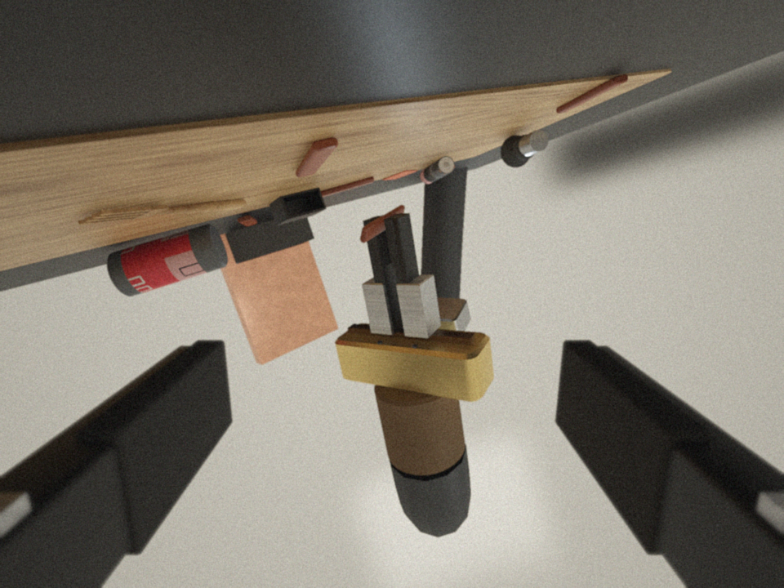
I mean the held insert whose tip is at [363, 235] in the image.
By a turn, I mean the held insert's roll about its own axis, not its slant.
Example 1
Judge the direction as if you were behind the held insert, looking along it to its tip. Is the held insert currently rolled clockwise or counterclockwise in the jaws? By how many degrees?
29° counterclockwise
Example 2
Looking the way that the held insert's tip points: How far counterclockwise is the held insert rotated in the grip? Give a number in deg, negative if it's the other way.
29
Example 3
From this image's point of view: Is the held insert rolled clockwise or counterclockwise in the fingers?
clockwise
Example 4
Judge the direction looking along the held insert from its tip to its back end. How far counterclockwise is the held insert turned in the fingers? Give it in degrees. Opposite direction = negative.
-29
